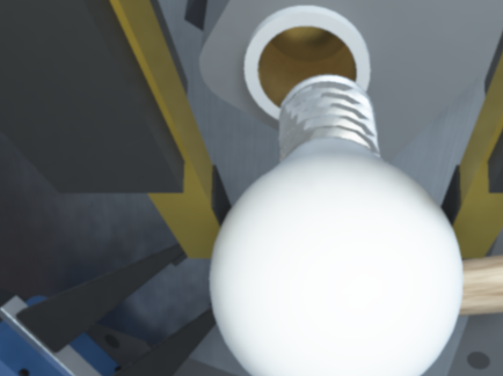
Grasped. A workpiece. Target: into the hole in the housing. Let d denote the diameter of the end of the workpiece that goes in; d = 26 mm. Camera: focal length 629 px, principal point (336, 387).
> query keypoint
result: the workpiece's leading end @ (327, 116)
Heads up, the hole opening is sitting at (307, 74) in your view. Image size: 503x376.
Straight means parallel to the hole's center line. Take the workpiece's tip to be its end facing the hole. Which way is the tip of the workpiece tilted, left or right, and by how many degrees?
Left, 2 degrees
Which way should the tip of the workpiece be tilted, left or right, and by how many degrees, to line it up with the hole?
Right, 2 degrees
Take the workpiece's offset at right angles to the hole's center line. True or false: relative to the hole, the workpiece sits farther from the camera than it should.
True
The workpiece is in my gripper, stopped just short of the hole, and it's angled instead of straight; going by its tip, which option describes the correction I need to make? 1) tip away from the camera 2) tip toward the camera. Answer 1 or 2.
2
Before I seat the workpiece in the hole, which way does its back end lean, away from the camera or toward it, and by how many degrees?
Toward the camera, by 3 degrees.
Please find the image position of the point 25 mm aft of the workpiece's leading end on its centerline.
(330, 180)
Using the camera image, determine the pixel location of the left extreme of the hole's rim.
(257, 73)
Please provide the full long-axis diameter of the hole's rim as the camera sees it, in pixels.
99
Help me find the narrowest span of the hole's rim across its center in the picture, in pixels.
90
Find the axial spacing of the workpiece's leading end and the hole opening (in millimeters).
14.6
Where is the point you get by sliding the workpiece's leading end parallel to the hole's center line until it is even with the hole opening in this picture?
(326, 81)
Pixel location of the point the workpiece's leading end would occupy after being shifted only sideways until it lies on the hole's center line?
(306, 109)
